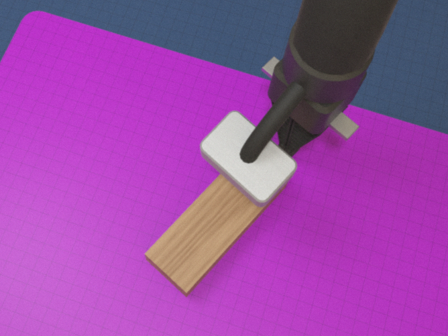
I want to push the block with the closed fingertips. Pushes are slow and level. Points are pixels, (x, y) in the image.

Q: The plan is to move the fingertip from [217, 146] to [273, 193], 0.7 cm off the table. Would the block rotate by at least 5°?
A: Yes.
